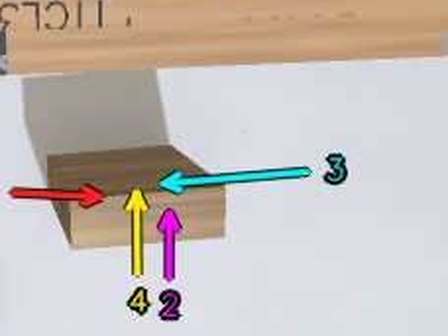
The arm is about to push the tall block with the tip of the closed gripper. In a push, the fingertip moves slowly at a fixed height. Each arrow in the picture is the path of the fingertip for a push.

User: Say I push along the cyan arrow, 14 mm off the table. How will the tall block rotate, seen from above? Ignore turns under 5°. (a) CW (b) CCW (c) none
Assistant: c
